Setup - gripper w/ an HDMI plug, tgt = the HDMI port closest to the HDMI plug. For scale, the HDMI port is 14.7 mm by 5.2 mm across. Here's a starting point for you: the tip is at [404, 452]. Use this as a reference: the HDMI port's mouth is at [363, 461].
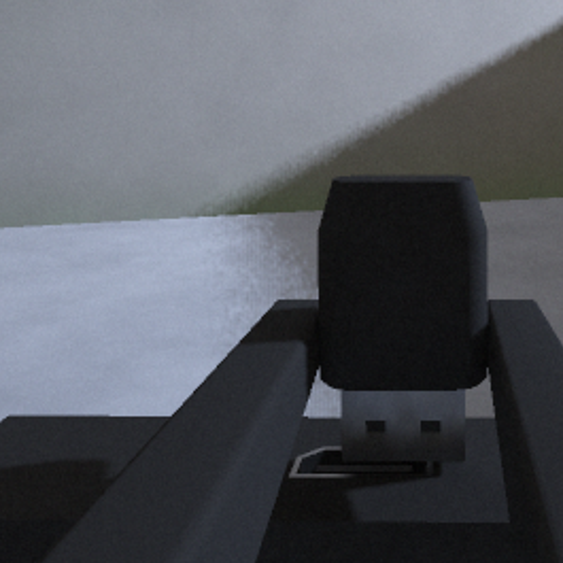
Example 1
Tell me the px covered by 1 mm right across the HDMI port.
8.6
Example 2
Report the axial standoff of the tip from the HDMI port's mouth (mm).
1.2 mm
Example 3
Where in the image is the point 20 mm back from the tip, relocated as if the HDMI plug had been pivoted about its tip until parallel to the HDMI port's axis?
[403, 284]
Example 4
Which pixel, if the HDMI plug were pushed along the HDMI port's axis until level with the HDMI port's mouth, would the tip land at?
[404, 462]
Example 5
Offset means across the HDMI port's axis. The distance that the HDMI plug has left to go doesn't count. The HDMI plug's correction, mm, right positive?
-4.7 mm
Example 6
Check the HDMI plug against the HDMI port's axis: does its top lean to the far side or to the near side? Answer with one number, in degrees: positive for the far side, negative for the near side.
-0.1
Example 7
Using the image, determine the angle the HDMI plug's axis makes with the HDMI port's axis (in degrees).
0.2 deg
